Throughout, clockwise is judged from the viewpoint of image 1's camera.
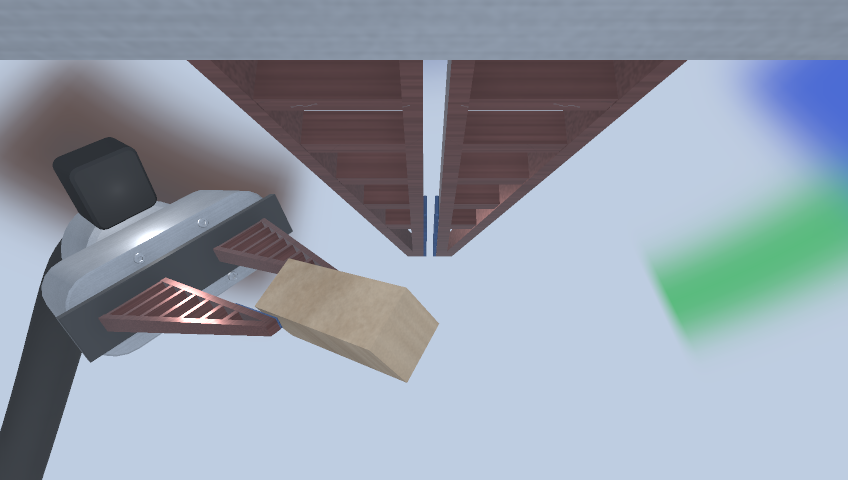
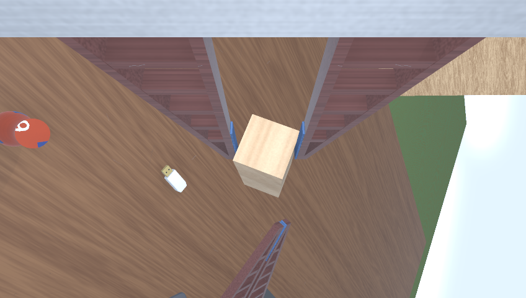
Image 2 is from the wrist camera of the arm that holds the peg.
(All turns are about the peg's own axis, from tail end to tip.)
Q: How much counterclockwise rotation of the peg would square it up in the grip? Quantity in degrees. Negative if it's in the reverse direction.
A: -21
